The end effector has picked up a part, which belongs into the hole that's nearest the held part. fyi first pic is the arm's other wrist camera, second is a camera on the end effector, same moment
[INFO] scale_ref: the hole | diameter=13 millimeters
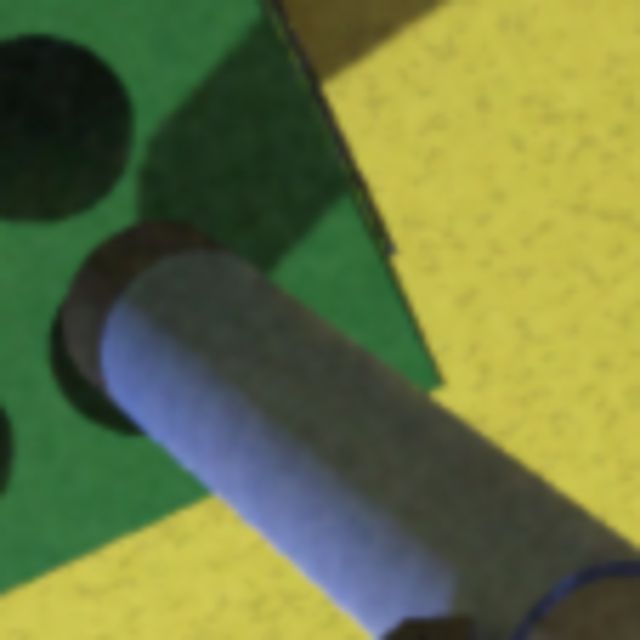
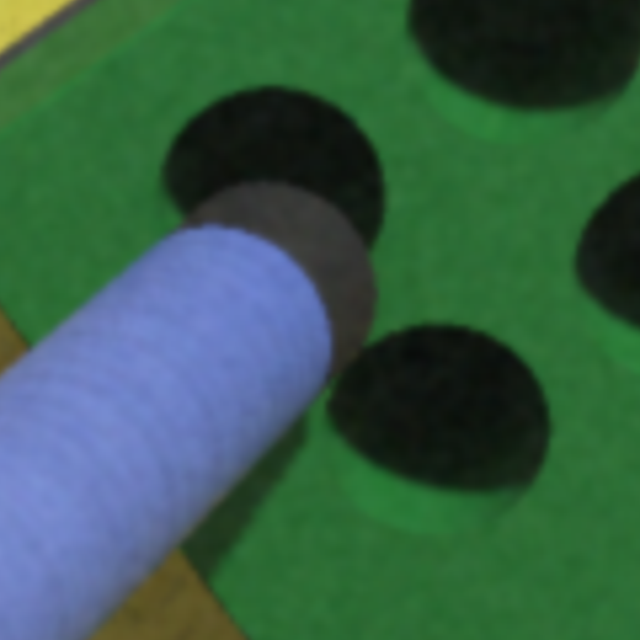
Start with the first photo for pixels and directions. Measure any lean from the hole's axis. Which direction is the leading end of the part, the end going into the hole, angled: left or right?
left
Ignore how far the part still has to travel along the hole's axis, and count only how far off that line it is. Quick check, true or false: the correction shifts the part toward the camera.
False
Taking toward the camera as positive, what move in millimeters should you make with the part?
-3.9 mm
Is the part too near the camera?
Yes
